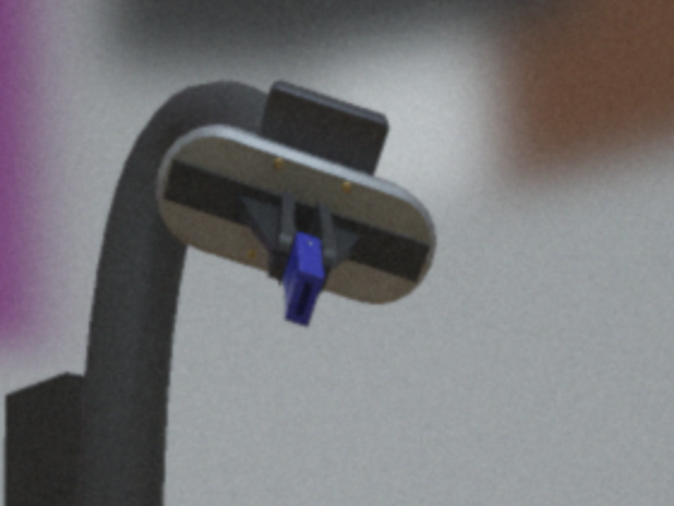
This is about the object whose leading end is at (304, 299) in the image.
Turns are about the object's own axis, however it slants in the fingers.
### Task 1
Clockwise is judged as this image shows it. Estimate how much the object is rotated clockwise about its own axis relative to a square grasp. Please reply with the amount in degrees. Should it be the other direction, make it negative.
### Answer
0
